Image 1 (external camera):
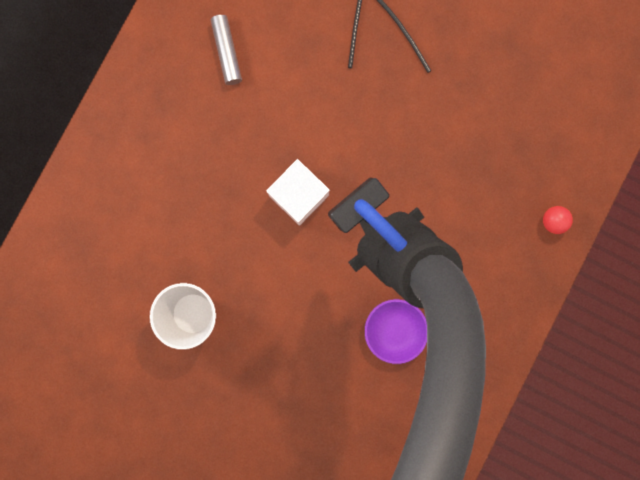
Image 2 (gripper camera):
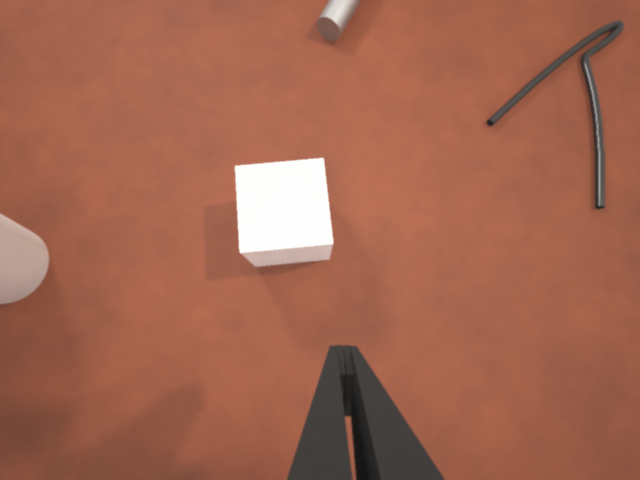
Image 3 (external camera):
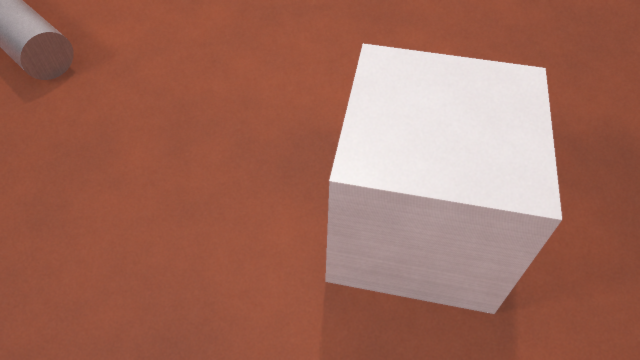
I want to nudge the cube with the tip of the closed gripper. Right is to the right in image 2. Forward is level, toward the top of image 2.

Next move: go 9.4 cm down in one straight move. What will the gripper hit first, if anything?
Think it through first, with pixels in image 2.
Path of the gripper's tip: (342, 364) to (331, 346)
Height above the table: 15.1 cm to 5.7 cm
Nothing is in the way.
Answer: Nothing
